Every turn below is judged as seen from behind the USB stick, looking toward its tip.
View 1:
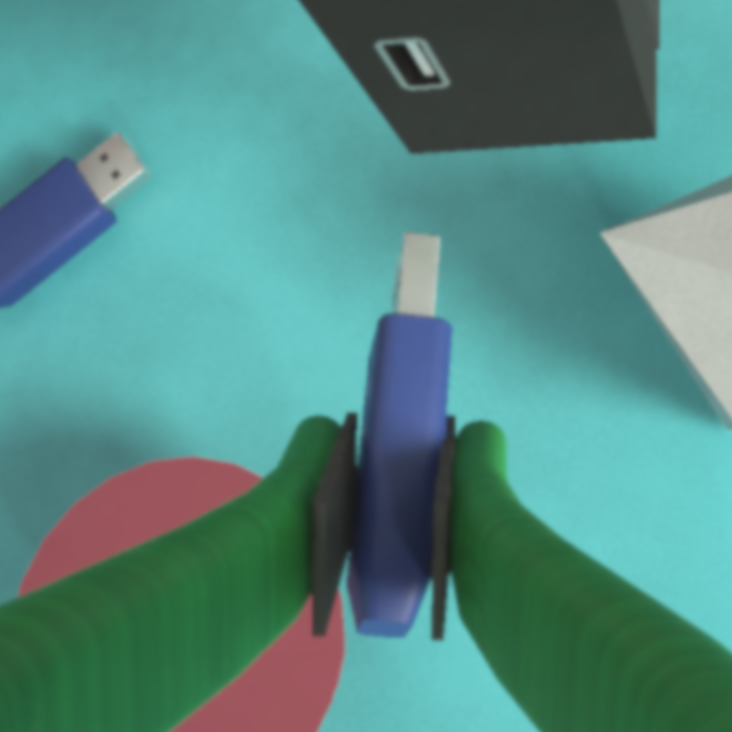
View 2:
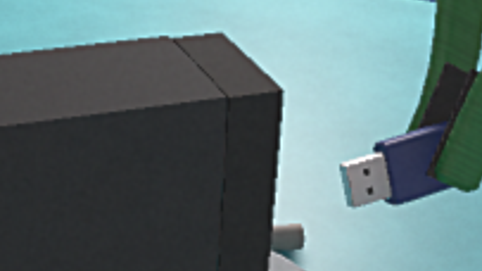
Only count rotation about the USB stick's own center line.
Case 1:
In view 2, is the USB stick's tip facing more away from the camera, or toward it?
toward
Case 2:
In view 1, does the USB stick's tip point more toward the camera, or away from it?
away
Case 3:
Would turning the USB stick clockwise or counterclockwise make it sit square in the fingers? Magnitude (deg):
counterclockwise, 9°
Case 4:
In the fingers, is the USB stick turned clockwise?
yes
